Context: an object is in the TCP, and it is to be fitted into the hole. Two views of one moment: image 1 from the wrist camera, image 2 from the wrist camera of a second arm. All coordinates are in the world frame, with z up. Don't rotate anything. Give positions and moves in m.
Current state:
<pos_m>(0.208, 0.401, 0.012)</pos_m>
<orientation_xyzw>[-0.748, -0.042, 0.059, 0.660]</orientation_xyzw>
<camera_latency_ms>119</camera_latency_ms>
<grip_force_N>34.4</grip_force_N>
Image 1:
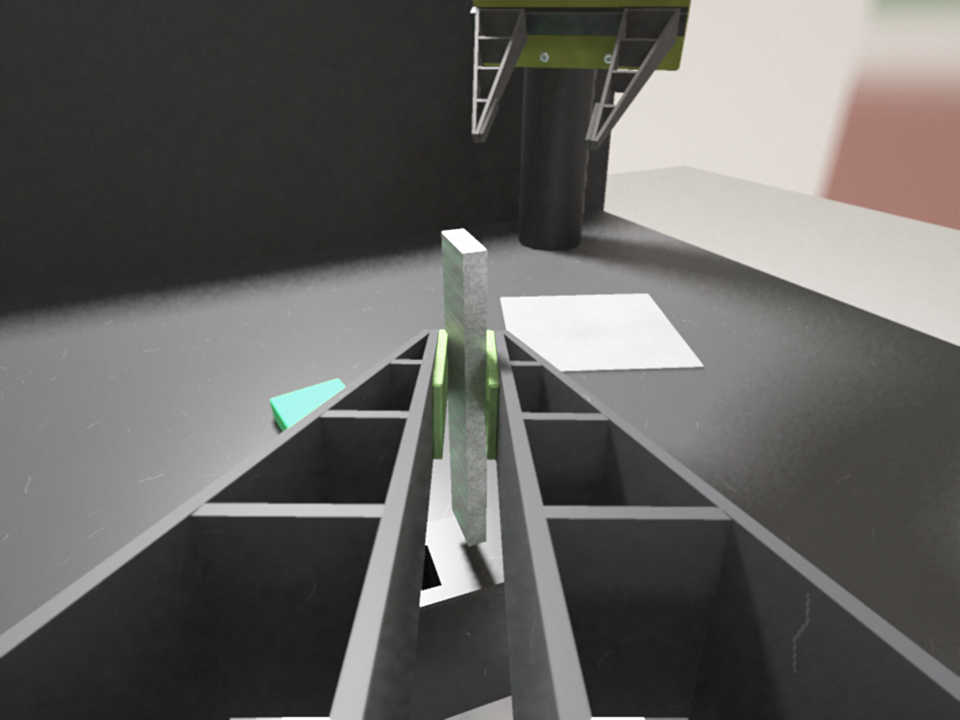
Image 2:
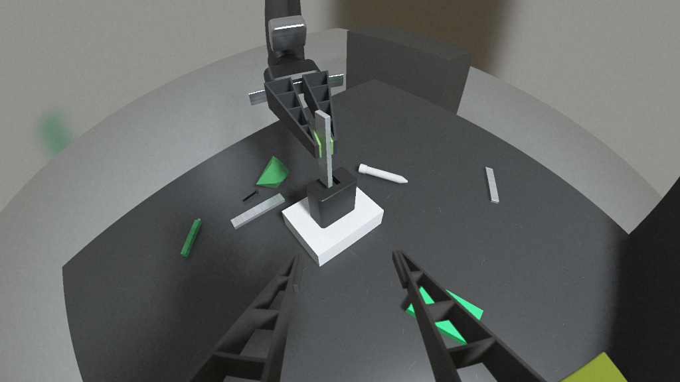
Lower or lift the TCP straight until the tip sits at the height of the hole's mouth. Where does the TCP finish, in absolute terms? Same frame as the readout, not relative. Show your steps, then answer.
Now at (0.208, 0.401, 0.012)
Move by (0.000, 0.000, -0.007)
x: 0.208 + 0.000 = 0.208
y: 0.401 + 0.000 = 0.401
z: 0.012 - 0.007 = 0.005
Answer: (0.208, 0.401, 0.005)

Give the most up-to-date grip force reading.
34.4 N
